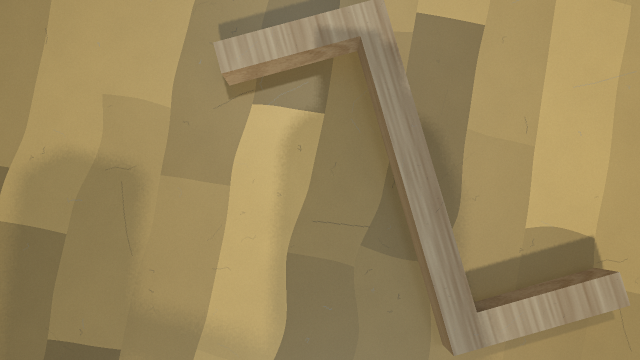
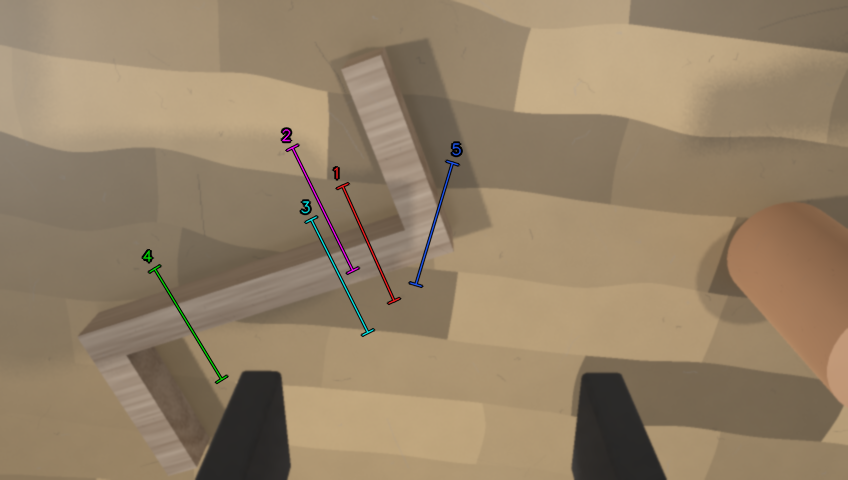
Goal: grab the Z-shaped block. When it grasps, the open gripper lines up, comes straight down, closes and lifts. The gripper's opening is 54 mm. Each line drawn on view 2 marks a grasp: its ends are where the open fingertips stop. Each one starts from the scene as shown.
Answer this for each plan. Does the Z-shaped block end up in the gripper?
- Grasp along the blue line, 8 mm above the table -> No
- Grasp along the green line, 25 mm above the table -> No
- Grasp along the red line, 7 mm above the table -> Yes
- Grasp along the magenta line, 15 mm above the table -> No
